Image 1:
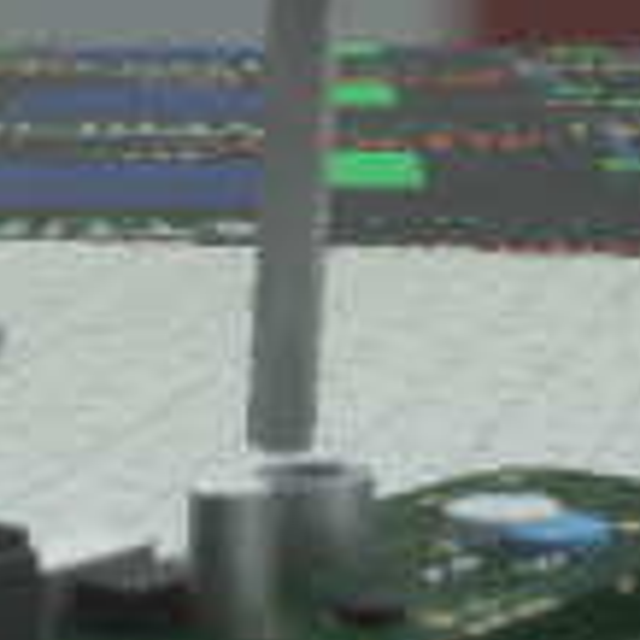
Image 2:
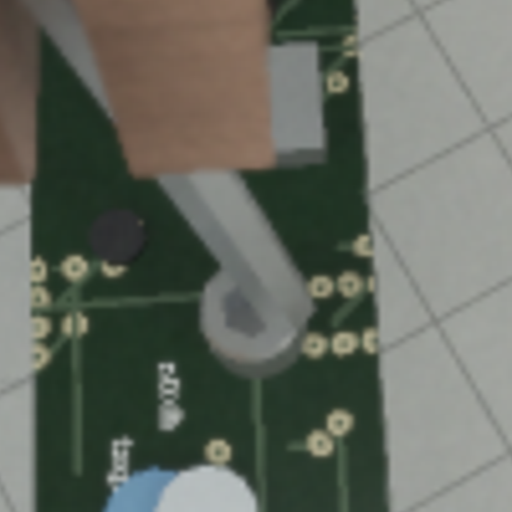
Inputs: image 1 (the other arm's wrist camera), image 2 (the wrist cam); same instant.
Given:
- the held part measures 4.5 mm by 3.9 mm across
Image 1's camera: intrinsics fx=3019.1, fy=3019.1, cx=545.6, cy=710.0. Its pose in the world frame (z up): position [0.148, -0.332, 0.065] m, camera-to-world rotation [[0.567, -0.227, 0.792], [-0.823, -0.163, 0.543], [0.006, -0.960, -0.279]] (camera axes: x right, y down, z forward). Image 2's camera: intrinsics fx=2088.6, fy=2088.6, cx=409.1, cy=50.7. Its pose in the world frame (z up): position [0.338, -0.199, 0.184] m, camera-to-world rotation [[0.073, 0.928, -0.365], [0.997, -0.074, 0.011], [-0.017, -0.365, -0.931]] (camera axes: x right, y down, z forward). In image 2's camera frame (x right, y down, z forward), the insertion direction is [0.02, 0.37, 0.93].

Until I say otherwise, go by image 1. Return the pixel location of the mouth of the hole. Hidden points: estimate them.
(312, 470)
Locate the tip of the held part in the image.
(279, 448)
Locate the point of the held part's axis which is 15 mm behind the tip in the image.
(293, 218)
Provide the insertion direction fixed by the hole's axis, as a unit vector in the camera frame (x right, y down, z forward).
[-0.01, 0.96, 0.28]
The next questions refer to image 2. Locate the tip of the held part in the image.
(287, 306)
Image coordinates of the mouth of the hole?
(250, 308)
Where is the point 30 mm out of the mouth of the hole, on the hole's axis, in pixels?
(209, 192)
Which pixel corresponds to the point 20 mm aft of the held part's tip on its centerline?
(240, 237)
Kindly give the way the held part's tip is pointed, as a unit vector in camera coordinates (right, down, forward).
[0.11, 0.35, 0.93]
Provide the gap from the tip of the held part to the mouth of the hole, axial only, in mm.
1.0
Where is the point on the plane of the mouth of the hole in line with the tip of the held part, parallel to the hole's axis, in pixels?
(288, 310)
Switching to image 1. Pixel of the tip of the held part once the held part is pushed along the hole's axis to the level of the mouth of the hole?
(280, 464)
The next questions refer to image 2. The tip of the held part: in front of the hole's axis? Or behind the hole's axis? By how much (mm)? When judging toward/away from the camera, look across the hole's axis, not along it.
1.1 mm in front
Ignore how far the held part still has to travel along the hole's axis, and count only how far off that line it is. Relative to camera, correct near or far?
Far
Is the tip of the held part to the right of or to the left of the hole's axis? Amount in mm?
2.8 mm right
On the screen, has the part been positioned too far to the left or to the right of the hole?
It has been positioned too far to the right.
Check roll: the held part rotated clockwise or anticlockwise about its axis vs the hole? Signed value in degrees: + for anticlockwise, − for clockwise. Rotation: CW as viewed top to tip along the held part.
16
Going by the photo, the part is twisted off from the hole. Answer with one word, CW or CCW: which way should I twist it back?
CW
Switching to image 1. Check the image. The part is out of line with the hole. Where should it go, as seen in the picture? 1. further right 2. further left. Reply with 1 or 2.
1
